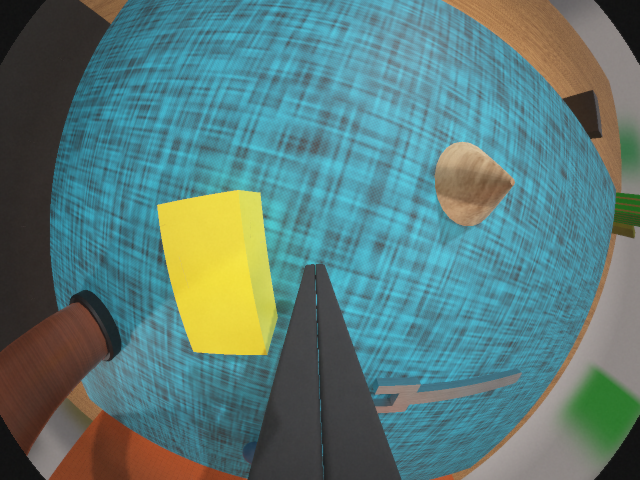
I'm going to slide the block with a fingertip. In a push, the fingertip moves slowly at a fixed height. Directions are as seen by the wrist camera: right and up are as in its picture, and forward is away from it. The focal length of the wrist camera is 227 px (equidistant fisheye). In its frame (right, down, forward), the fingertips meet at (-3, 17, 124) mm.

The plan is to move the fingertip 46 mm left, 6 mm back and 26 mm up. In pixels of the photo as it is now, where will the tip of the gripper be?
(231, 222)

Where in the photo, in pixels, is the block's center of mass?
(223, 271)

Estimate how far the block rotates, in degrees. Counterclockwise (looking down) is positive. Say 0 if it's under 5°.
21
